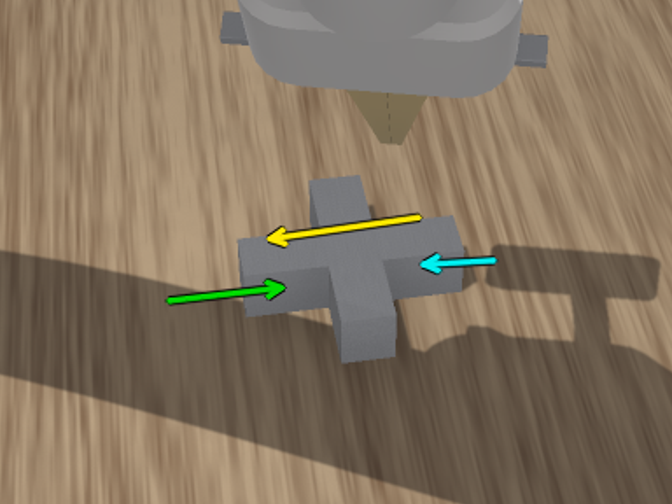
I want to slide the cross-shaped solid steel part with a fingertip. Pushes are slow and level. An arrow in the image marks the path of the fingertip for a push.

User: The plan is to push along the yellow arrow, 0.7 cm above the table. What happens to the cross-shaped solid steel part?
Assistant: It slides, and turns counterclockwise by about 50° (seen from above).

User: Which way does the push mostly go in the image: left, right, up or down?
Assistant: left
